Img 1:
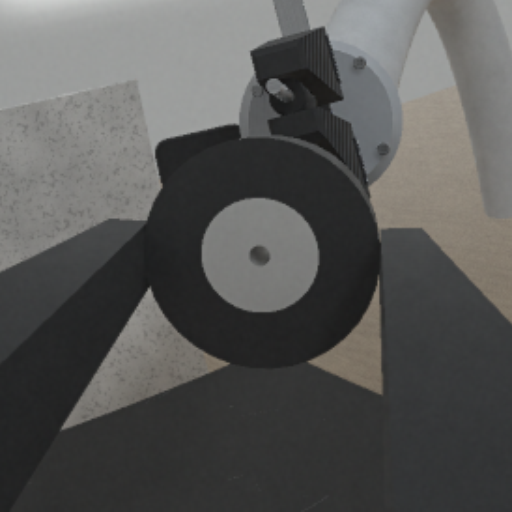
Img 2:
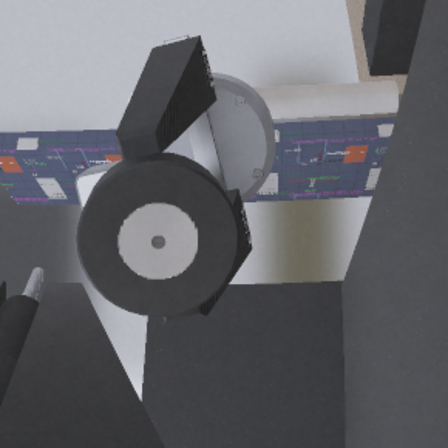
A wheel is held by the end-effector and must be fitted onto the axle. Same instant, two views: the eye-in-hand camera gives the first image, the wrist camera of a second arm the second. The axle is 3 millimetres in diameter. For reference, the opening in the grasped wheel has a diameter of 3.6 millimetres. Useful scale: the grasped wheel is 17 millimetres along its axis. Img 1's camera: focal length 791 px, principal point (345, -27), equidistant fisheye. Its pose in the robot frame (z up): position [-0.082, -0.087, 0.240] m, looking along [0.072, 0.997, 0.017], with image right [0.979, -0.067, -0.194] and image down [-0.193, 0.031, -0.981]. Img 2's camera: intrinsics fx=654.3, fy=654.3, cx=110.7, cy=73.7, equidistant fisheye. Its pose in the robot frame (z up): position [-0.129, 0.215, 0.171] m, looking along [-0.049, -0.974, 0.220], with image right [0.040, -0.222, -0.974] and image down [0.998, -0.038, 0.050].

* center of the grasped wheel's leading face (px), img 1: (271, 240)
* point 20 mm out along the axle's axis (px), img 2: (47, 251)
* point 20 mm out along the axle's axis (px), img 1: (260, 75)
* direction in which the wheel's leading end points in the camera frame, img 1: [0.03, 0.18, 0.98]
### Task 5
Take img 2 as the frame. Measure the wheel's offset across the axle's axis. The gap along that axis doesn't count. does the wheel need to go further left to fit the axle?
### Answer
yes
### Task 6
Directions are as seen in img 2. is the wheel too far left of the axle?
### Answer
no
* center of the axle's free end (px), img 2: (38, 273)
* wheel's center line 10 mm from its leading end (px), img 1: (265, 248)
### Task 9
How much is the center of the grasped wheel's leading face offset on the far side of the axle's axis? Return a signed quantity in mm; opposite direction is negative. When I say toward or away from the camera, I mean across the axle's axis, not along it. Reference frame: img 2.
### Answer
-10
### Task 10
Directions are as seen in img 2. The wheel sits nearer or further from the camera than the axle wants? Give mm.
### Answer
Nearer, 10 mm.
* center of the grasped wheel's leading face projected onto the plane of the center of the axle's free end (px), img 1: (274, 238)
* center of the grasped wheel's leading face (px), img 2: (158, 242)
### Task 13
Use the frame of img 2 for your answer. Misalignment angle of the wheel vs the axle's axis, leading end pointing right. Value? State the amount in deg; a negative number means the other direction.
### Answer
-3
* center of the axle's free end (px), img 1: (273, 85)
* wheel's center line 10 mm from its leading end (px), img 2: (157, 231)
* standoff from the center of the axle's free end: 4 mm
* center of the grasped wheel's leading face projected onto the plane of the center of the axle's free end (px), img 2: (159, 246)
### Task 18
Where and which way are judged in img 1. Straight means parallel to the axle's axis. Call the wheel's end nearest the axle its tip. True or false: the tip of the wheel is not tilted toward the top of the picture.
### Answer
False
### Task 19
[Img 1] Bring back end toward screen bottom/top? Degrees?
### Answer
Toward screen top, 3°
